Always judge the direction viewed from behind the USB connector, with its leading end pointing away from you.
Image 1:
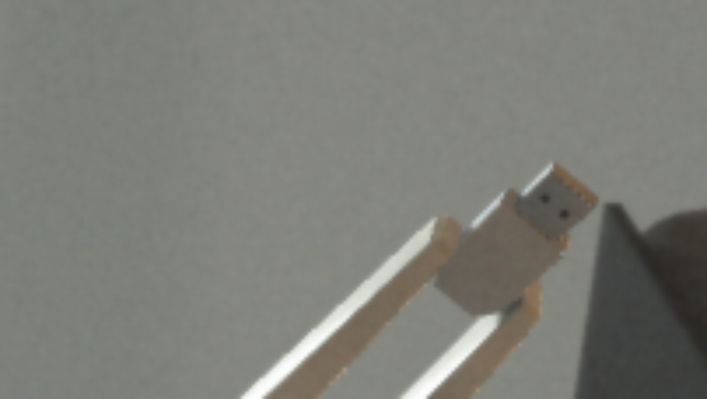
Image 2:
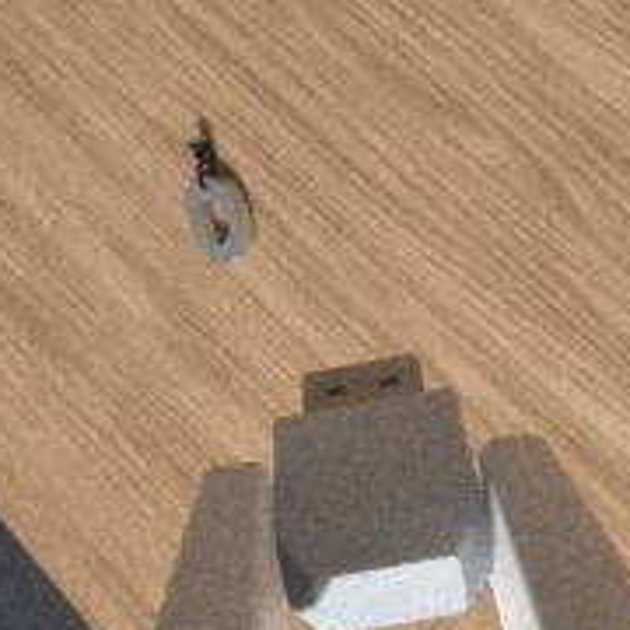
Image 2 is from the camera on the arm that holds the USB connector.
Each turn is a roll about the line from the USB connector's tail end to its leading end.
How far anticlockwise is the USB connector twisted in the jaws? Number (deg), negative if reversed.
+5
